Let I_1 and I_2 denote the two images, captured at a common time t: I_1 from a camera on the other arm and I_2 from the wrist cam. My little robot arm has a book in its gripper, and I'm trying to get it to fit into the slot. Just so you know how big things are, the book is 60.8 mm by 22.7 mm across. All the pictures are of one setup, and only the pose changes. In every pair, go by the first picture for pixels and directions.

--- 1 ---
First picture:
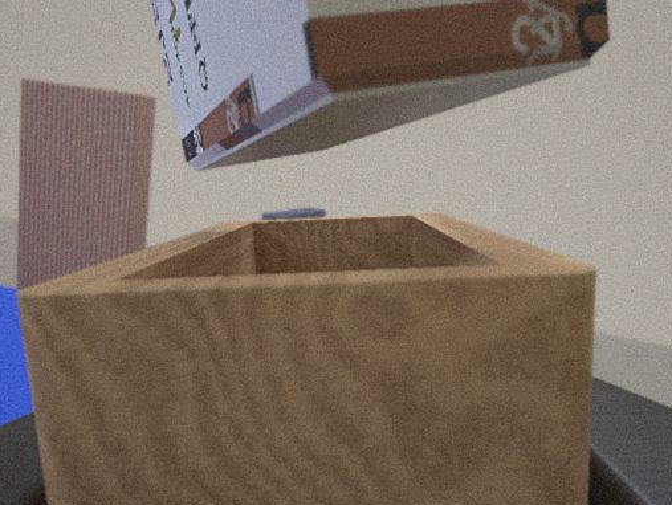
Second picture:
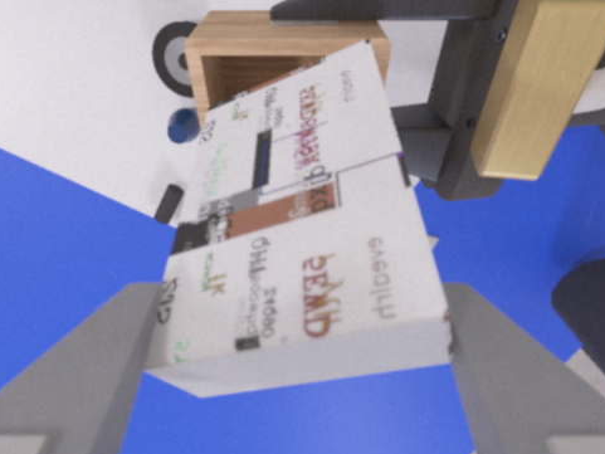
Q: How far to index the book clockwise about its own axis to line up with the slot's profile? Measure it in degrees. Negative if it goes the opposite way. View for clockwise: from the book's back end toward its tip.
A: 22

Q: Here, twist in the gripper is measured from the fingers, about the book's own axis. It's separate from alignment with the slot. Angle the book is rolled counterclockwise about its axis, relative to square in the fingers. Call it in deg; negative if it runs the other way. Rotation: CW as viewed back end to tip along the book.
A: 22
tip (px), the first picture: (326, 135)

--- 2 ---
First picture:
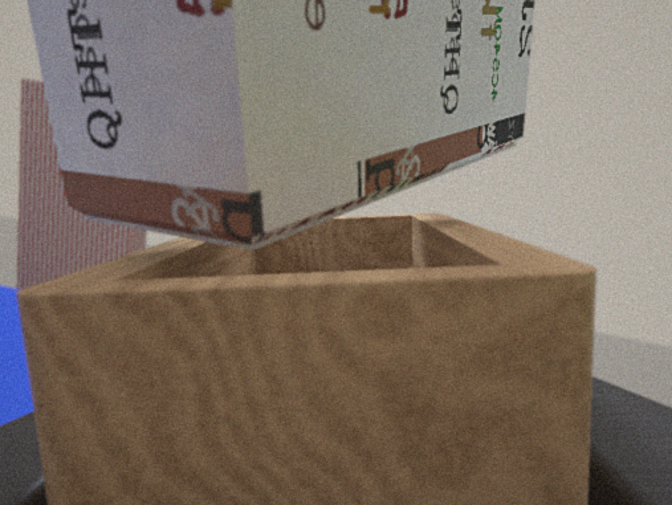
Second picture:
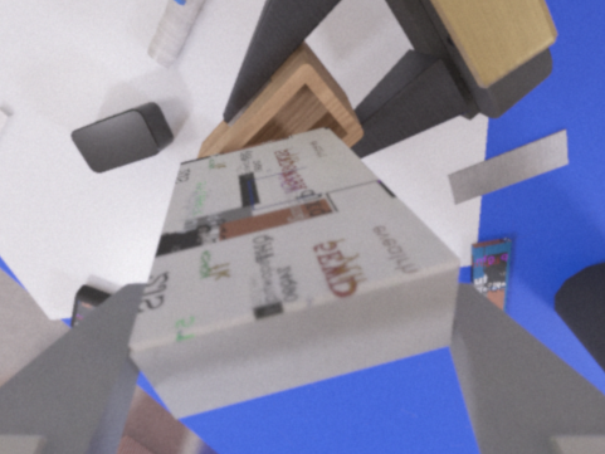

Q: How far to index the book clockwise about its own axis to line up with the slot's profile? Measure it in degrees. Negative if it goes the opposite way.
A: -33

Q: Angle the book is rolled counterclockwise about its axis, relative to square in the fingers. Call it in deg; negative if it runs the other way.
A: 11
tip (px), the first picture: (346, 175)

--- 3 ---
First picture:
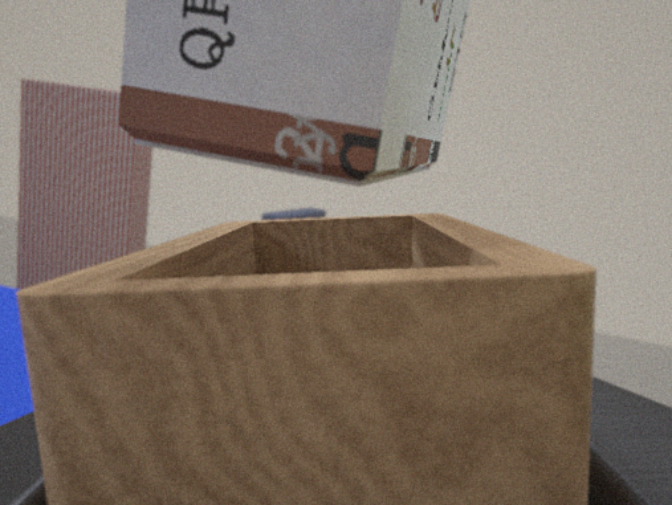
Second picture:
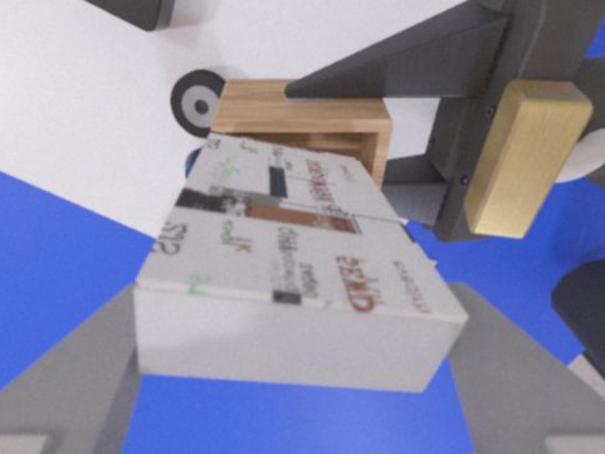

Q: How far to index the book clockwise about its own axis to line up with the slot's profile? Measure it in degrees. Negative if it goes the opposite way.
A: -12

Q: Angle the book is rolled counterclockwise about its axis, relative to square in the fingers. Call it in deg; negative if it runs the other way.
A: -12
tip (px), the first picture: (327, 160)

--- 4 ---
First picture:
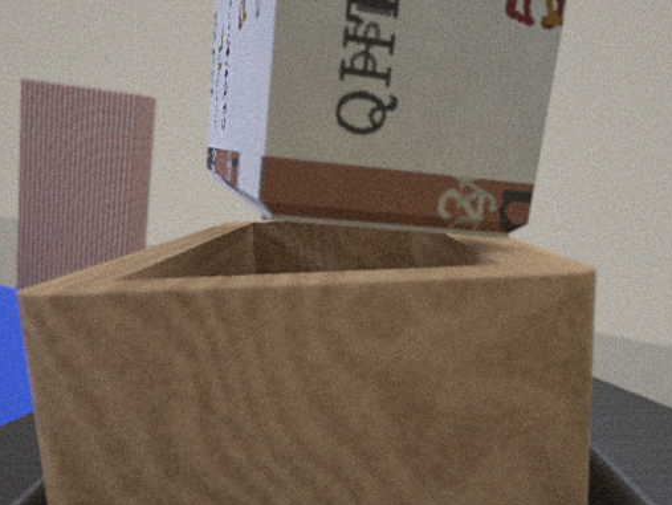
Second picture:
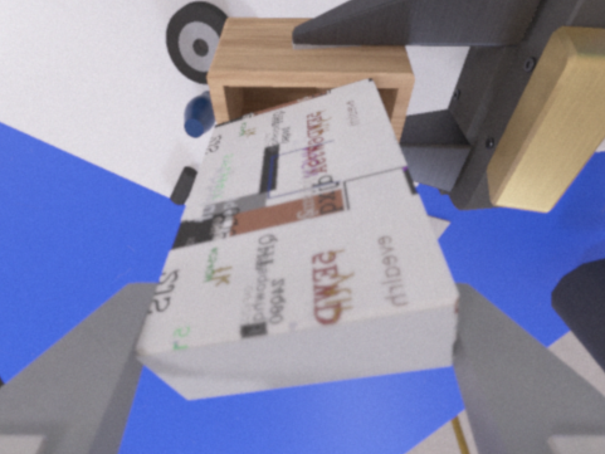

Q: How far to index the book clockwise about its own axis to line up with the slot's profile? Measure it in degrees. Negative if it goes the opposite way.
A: 16

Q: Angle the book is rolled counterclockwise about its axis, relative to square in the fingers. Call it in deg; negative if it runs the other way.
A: 16
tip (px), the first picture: (315, 198)

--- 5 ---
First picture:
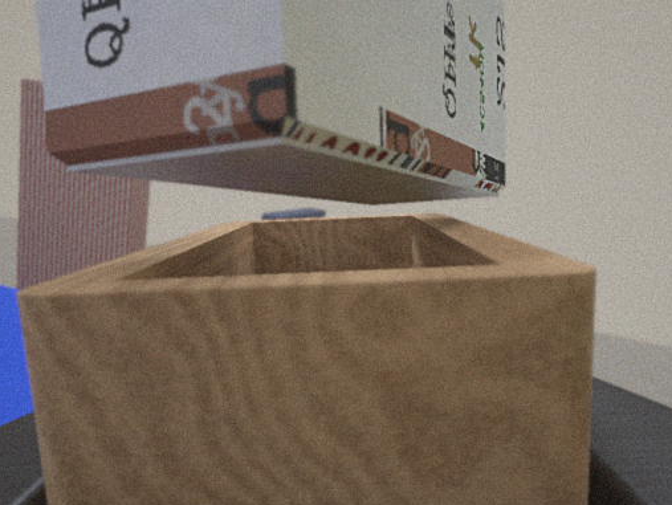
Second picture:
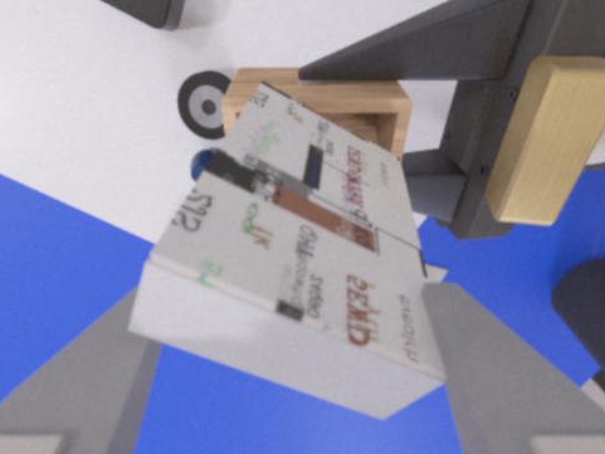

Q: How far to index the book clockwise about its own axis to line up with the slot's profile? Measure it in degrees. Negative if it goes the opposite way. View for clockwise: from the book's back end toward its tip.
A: -26

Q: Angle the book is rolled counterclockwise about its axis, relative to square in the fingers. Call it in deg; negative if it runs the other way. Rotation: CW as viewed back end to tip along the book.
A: -26
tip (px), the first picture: (344, 187)
